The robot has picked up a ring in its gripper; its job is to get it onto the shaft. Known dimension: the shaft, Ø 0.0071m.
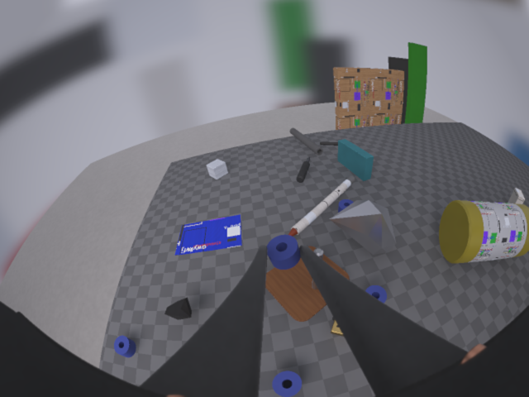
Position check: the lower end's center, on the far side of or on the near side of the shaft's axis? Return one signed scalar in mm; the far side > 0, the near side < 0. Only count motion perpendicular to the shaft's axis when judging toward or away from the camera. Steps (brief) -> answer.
Lower end at (285, 257), shaft at (318, 250)
Gap along the axis ≈ 3.1 mm
Pushed straight on, it lands at (286, 259)
Its miss has a component of 7.5 px to the near side
Scale that way ≈ 1.14 px/mm
Offset = 7.5 / 1.14 = 6.6 mm
Answer: -6.6

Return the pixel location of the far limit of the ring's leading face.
(286, 245)

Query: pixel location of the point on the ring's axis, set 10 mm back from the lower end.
(282, 248)

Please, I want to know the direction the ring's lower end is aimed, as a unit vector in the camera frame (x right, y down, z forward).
[0.30, 0.76, 0.58]

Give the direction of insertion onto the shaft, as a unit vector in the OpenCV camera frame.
[0.15, 0.78, 0.60]

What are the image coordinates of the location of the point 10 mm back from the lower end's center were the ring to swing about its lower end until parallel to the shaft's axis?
(284, 248)

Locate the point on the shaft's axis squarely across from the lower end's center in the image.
(318, 248)
